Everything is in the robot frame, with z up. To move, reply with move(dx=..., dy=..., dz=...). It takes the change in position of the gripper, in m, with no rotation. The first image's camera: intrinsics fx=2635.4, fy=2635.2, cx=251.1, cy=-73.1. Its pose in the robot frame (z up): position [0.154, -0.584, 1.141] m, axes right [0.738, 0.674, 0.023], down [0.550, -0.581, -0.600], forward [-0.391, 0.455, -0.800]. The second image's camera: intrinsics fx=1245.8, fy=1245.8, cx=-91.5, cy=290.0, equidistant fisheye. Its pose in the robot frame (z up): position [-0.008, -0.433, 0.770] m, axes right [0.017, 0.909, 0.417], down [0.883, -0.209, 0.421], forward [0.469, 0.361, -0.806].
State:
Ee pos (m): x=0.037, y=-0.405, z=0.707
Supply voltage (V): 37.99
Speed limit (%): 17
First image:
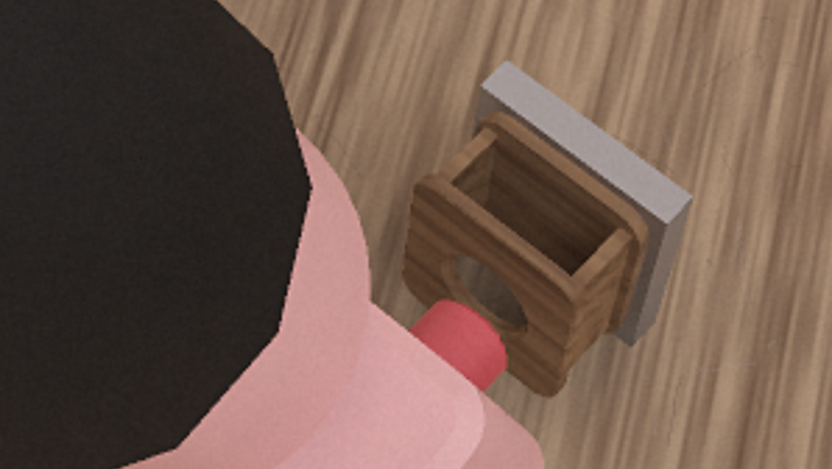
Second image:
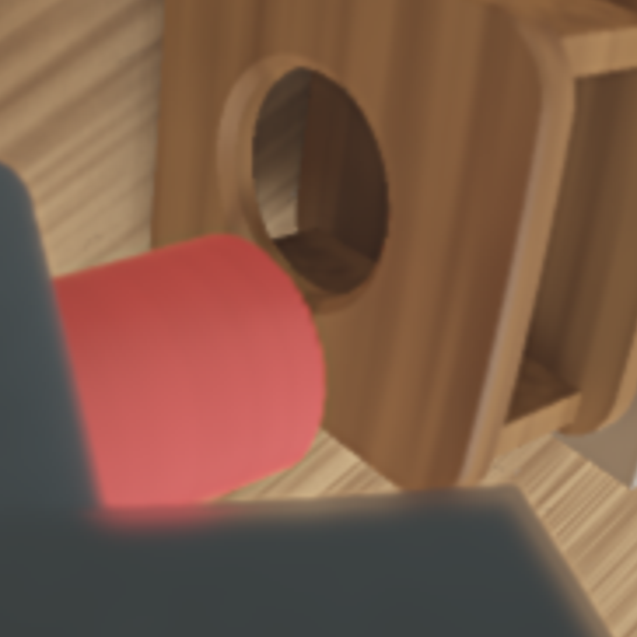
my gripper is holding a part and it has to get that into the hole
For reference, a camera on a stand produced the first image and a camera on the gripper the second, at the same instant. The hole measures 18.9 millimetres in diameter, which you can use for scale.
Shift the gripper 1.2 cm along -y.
move(dx=0.000, dy=-0.012, dz=0.000)
